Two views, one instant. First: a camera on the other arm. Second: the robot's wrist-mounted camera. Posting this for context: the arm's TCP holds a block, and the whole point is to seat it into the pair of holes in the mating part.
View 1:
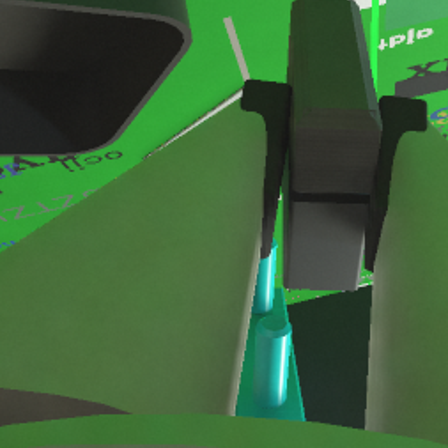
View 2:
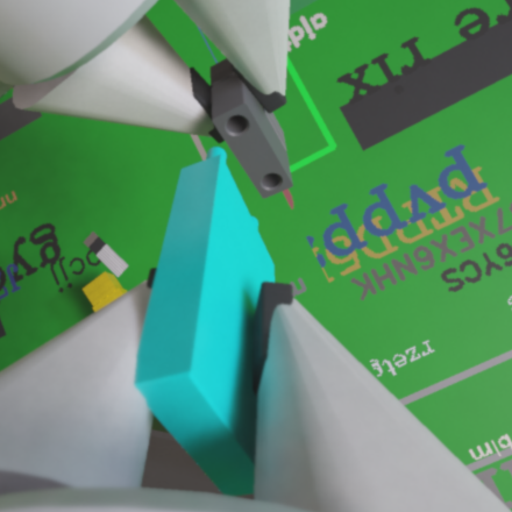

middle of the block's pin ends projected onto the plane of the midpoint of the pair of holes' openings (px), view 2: (231, 160)

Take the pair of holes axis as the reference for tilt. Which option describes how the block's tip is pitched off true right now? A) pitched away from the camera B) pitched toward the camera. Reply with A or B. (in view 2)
A

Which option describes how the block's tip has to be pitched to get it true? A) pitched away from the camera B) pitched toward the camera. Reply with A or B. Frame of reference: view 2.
B
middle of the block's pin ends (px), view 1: (267, 277)
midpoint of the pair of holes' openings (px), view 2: (255, 155)
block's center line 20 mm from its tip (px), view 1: (259, 396)
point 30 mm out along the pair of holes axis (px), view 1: (300, 362)

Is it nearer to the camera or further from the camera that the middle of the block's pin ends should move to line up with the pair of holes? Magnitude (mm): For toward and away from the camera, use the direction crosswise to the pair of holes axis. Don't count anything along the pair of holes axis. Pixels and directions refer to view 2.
nearer, 1 mm
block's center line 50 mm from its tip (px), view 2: (218, 352)
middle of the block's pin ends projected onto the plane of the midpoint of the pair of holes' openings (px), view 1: (271, 216)

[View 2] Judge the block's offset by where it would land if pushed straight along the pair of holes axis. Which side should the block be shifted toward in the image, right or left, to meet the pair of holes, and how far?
Right, 6 mm

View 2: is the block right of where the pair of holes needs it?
no
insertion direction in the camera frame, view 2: [-0.02, -0.79, 0.61]
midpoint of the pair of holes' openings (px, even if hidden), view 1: (316, 208)

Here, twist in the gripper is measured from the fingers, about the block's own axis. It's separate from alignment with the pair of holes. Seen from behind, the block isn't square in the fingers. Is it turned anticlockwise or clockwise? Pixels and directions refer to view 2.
anticlockwise

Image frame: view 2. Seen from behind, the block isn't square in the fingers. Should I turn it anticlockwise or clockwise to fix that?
clockwise
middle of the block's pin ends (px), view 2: (233, 189)
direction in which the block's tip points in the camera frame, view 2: [0.08, -0.67, 0.73]

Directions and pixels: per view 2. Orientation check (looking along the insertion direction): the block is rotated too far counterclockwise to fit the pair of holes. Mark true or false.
False

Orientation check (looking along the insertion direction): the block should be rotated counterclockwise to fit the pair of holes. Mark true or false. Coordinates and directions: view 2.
True
